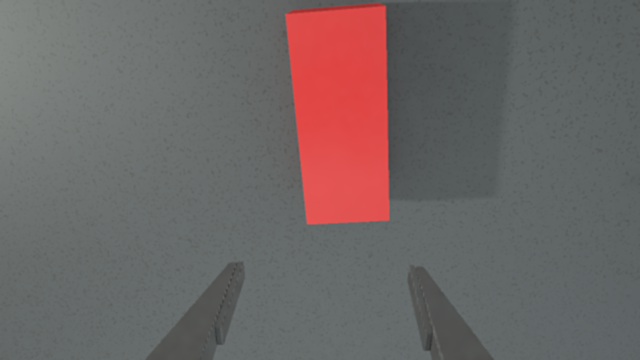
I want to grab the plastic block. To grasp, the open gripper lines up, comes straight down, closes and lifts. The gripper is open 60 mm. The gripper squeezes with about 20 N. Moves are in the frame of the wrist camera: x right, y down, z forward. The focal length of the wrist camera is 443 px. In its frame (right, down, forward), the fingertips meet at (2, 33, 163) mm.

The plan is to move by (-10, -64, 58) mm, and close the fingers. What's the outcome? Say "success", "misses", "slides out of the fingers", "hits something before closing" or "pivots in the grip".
hits something before closing

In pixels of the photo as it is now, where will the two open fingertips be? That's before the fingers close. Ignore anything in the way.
(243, 118) and (363, 119)

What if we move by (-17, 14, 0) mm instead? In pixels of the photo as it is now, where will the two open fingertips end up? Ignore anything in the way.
(197, 307) and (360, 311)

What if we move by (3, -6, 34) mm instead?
(264, 239) and (399, 242)

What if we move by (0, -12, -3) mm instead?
(243, 238) and (409, 241)

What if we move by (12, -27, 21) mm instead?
(283, 193) and (428, 196)

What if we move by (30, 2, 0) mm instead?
(327, 275) and (491, 279)

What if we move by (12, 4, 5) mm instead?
(279, 276) and (438, 280)

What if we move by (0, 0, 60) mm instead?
(264, 245) and (384, 247)

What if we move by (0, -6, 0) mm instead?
(244, 253) and (407, 256)
